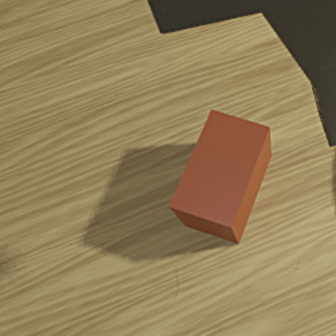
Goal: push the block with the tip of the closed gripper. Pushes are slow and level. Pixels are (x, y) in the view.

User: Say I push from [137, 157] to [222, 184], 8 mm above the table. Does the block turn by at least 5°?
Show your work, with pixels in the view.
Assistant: In the view, it goes mostly right.
The center of mass is at [225, 178]. Projected to the push's height, it's at [228, 186].
The push's line passes through the center of mass.
Pushing right, through the center of mass, slides it with almost no turn.
Answer: No.
